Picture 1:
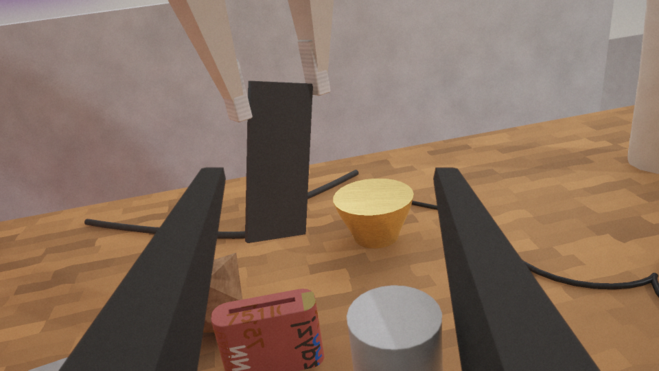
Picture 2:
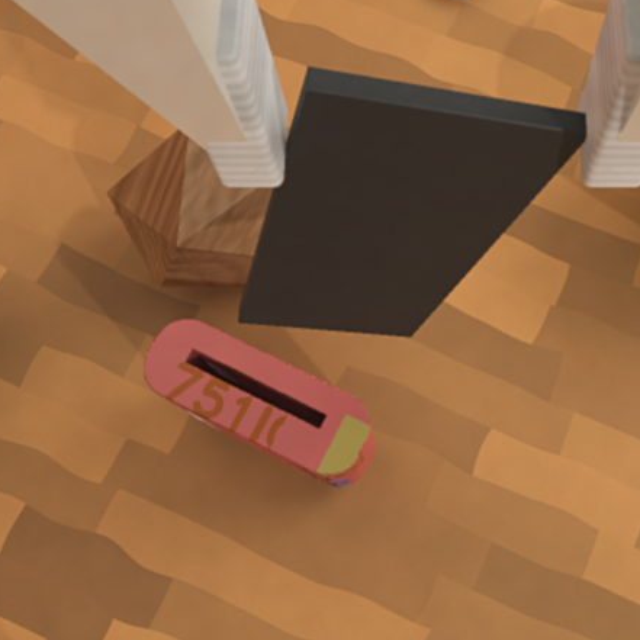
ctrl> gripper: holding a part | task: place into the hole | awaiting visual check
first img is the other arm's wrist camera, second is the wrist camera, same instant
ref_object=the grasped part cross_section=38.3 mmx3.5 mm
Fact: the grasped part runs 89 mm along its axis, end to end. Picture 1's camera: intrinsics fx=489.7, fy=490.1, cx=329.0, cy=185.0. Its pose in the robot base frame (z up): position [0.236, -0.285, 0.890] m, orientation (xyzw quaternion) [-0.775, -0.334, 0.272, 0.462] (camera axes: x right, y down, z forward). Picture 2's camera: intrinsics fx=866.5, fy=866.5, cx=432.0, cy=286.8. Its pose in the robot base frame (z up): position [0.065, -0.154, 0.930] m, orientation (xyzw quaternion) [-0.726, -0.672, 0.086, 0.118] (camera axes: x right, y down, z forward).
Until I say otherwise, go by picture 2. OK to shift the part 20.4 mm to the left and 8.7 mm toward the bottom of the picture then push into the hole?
No. Swing the part's tail end 15° to the left and 5° toward the bottom of the picture, pivoting on its lower end. Twist it 26° clockwise, as seen from its tail end. Then make that move, and guide it straight in.

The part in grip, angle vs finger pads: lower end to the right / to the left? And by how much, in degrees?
17° left

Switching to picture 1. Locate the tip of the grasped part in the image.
[276, 237]

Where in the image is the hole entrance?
[261, 305]

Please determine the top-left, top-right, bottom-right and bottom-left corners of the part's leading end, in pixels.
[244, 241], [302, 232], [305, 234], [247, 243]

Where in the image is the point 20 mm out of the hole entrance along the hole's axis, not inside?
[255, 277]

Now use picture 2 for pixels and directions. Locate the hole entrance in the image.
[255, 388]

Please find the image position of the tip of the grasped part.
[326, 323]

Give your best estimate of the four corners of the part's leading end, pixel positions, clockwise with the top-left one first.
[238, 307], [410, 323], [410, 337], [237, 323]

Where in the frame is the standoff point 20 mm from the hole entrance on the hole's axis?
[241, 373]

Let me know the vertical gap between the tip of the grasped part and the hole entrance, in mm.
32.8

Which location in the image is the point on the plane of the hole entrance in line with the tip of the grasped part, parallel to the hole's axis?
[337, 354]

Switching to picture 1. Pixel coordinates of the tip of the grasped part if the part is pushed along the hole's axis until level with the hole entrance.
[284, 283]

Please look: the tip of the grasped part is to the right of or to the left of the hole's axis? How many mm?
15.8 mm right

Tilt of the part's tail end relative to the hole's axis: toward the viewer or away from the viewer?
away

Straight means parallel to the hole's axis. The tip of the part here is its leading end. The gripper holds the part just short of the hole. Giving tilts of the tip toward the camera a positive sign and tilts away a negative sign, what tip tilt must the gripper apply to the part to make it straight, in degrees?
-10°
